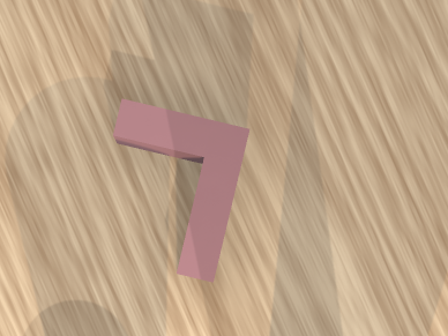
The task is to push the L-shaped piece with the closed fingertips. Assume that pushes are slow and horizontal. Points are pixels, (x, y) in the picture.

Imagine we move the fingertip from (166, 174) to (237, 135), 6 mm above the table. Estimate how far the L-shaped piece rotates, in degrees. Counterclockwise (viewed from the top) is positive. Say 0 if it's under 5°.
-38

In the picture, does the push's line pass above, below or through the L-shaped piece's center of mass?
Above it

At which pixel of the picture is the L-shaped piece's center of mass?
(194, 177)

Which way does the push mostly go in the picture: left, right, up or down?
right
